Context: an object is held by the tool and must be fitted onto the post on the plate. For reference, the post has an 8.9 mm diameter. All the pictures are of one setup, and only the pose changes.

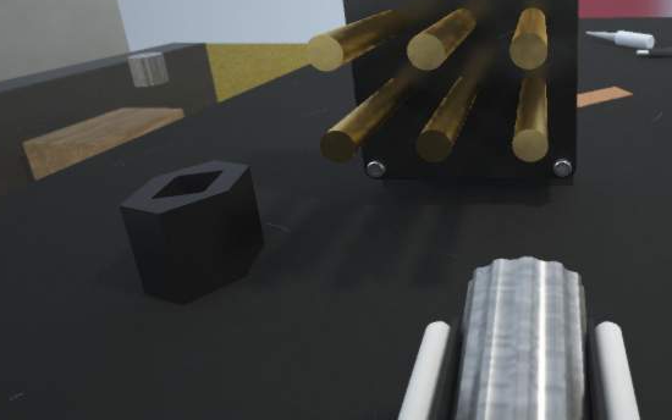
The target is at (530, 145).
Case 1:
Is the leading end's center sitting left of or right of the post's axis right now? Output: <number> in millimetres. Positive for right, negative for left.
+0.7
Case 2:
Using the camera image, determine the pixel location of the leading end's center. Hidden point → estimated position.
(526, 286)

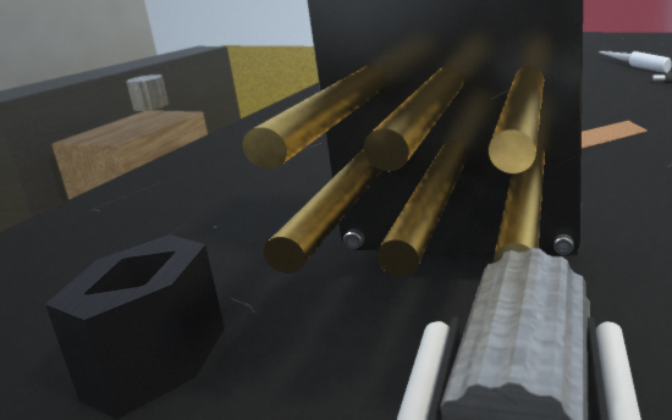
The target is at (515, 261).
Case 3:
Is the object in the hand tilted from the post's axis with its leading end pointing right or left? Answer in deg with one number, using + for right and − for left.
+3
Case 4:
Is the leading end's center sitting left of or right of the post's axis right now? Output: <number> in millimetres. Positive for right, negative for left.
+4.1
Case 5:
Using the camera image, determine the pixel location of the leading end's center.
(533, 296)

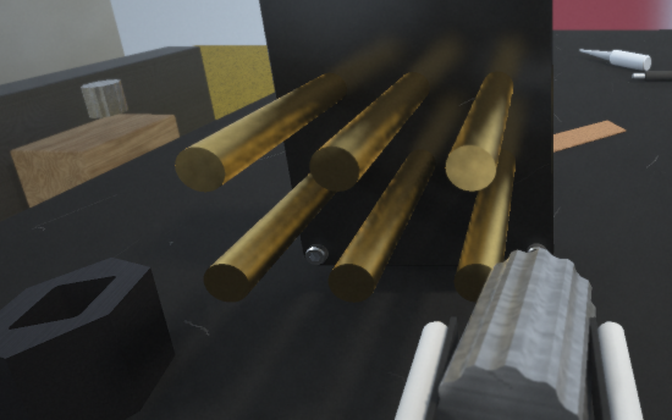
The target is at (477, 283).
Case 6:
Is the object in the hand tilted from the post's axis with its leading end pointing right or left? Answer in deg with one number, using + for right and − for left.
+10
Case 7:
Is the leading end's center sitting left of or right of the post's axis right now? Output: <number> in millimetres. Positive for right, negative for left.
+11.7
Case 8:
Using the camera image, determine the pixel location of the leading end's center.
(539, 300)

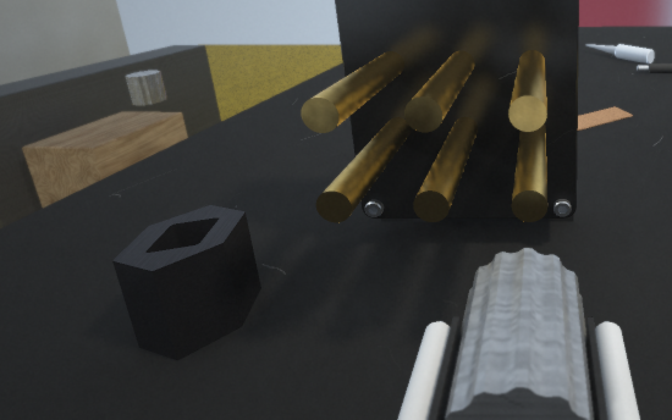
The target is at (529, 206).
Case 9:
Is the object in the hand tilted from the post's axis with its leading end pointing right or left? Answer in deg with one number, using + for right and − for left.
0
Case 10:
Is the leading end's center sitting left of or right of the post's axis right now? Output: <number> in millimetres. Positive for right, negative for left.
0.0
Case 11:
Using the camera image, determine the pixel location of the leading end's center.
(525, 296)

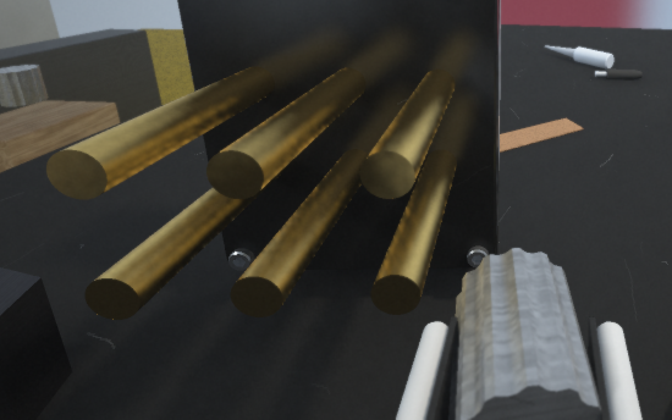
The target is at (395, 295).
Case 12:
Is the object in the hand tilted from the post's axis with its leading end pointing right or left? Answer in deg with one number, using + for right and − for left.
-5
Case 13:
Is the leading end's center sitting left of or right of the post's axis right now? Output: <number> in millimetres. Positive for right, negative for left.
+20.9
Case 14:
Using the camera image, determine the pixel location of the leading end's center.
(513, 296)

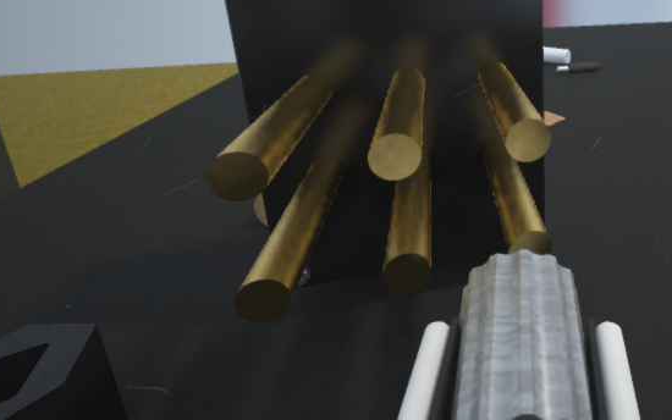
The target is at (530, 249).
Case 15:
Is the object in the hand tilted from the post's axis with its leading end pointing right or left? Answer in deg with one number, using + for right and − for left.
+13
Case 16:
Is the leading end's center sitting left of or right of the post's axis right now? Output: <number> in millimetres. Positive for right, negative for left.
-4.2
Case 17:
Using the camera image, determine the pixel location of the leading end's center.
(520, 291)

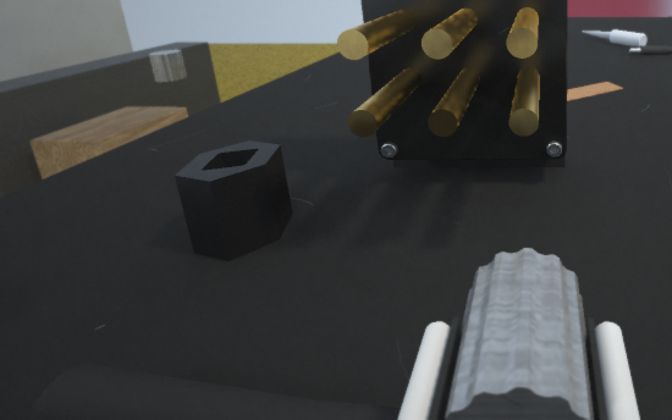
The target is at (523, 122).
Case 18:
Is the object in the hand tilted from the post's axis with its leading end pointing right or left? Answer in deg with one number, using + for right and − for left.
0
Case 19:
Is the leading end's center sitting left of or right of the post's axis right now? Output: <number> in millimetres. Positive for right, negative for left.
+3.2
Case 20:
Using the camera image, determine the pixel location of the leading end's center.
(525, 296)

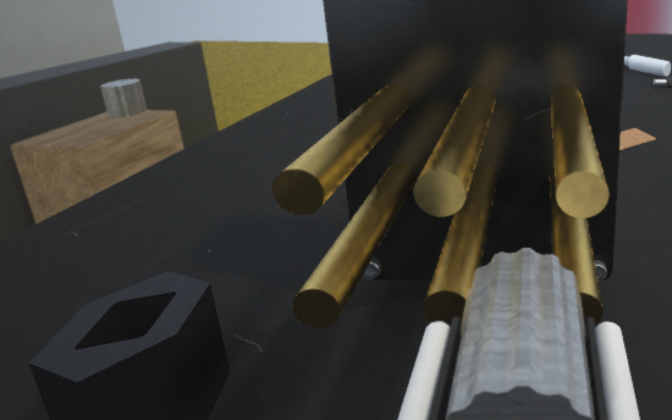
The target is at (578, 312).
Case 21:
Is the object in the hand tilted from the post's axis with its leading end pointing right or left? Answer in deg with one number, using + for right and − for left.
-1
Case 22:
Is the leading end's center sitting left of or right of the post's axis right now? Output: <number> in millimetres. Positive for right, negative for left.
-9.8
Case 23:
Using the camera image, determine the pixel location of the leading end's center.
(524, 296)
